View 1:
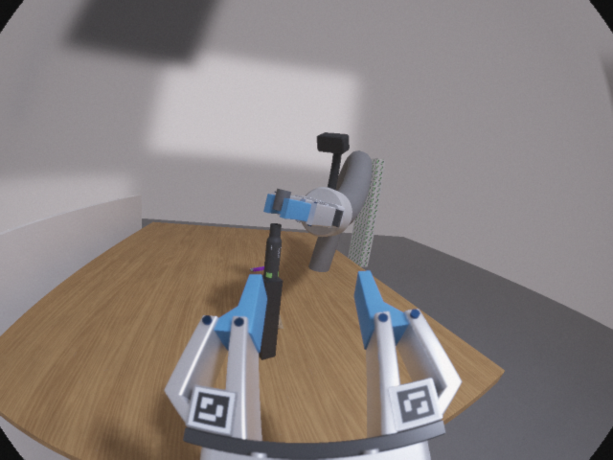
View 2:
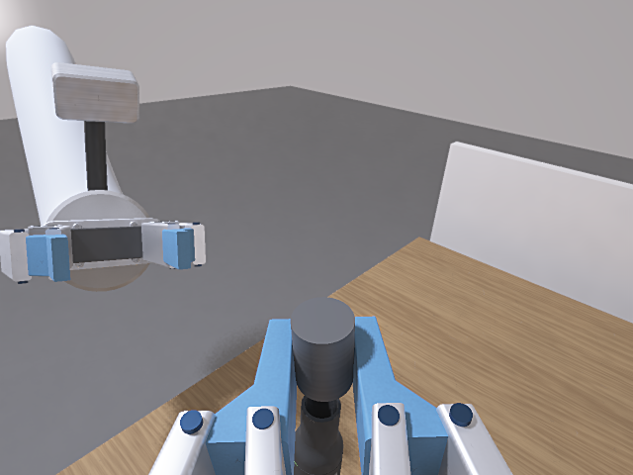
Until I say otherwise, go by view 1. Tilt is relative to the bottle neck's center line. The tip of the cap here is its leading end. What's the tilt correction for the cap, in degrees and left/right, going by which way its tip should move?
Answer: 7° right
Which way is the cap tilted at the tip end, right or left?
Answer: Left
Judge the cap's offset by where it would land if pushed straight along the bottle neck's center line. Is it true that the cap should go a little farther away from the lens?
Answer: No
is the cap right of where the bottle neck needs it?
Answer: yes
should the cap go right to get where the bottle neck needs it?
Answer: no
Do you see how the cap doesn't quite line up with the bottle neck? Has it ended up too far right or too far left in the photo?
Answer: It's ended up too far right.
